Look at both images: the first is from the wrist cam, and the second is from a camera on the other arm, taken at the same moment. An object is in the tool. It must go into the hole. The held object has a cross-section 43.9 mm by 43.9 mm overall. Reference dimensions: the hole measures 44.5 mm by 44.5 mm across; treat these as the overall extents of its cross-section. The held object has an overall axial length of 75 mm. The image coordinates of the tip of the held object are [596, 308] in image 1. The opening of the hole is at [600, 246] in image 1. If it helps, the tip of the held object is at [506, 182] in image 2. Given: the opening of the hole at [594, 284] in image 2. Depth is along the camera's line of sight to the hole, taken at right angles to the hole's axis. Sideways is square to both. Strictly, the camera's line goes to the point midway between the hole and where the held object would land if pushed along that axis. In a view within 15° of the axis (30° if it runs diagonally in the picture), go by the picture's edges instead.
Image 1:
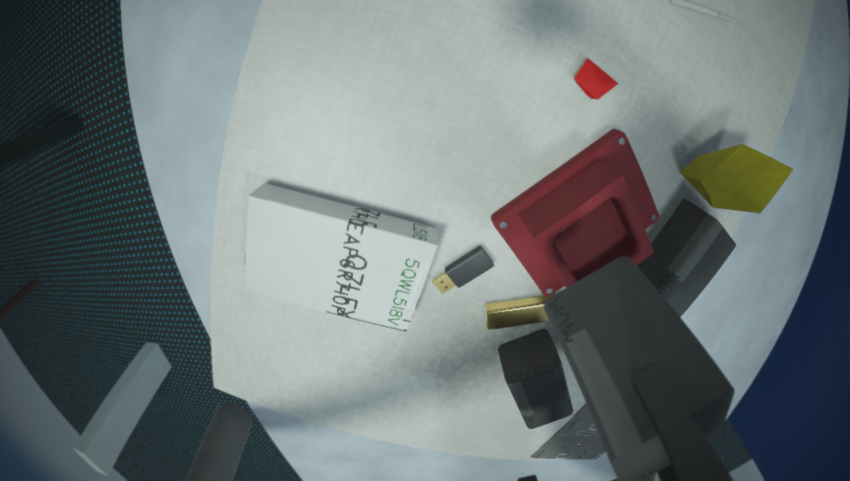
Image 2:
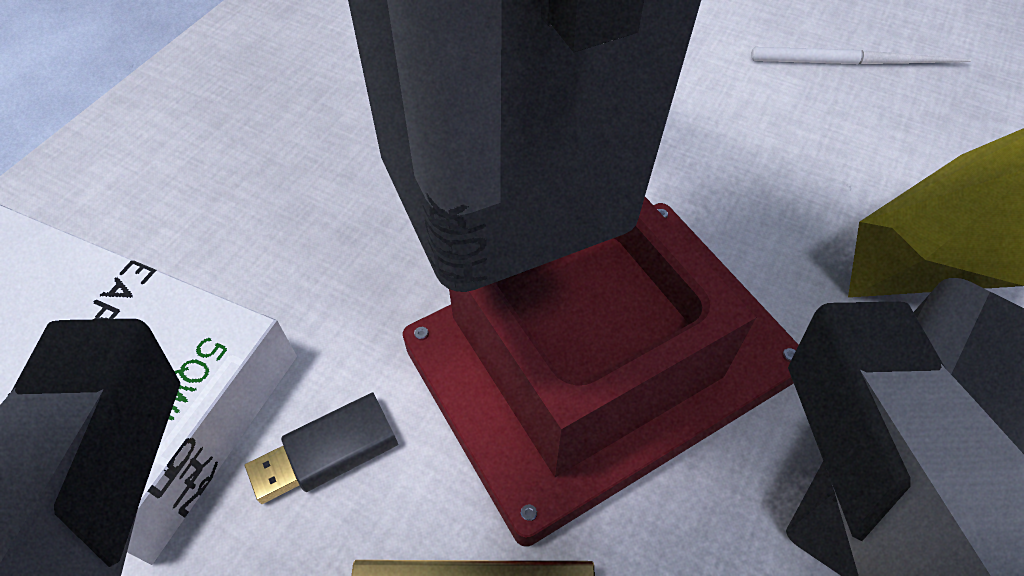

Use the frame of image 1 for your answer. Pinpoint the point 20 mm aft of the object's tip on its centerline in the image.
[614, 338]
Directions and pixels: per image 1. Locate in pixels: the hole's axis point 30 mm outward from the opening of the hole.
[624, 273]
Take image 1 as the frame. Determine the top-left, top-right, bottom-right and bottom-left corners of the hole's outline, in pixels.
[552, 240], [617, 194], [641, 251], [583, 291]
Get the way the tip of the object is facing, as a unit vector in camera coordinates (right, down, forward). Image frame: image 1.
[-0.04, -0.48, 0.87]
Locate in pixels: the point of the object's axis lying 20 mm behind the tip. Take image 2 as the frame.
[507, 113]
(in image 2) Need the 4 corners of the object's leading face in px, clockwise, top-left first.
[376, 142], [552, 87], [644, 225], [448, 298]
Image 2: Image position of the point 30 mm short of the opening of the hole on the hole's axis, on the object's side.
[606, 212]
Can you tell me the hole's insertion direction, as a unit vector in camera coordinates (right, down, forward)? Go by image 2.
[0.01, 0.55, 0.83]
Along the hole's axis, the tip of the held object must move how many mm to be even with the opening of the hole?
46 mm
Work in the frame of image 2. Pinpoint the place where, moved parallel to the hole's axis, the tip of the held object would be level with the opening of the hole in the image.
[508, 300]
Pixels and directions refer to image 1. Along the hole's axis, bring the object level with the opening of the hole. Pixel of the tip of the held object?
[563, 259]
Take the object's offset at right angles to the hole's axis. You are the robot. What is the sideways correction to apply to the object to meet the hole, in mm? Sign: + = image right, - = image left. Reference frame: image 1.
+21 mm
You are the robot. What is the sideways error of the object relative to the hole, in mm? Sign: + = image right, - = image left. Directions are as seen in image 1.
-21 mm
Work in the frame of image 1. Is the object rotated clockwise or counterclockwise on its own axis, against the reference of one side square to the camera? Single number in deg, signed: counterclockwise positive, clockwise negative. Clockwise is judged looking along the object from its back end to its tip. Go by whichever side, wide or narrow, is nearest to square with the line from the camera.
-9
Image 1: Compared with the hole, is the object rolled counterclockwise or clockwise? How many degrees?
6° clockwise
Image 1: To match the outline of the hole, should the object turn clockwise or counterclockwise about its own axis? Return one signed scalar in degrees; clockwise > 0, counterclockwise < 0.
-6
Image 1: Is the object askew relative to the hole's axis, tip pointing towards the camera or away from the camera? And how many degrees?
3° towards
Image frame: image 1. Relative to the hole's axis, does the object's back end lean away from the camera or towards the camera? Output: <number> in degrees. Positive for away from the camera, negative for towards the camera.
3
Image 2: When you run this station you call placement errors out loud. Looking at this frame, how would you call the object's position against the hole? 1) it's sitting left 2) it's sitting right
1
